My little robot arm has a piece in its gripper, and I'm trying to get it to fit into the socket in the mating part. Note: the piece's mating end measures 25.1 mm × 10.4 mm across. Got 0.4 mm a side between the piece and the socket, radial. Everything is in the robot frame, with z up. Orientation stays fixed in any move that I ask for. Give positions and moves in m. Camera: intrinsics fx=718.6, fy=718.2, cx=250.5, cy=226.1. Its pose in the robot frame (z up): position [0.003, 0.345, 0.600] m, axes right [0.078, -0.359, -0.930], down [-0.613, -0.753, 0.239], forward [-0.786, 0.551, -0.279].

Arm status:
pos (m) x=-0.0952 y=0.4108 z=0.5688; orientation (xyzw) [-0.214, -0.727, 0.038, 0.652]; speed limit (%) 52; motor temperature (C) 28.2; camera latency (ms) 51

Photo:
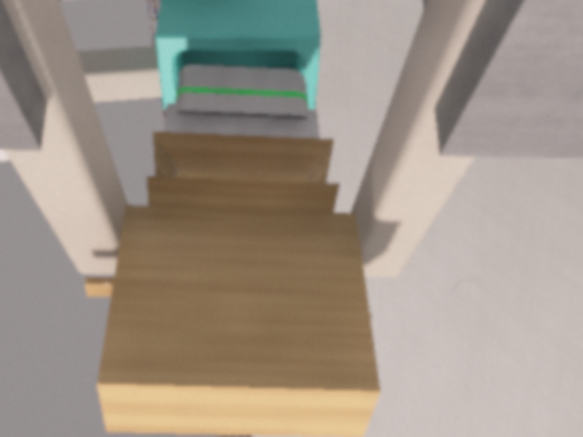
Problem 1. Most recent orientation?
[-0.214, -0.727, 0.038, 0.652]

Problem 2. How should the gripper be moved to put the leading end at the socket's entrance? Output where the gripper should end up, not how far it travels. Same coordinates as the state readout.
x=-0.0982 y=0.4178 z=0.5666

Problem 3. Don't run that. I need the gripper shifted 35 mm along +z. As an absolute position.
x=-0.0952 y=0.4108 z=0.6038
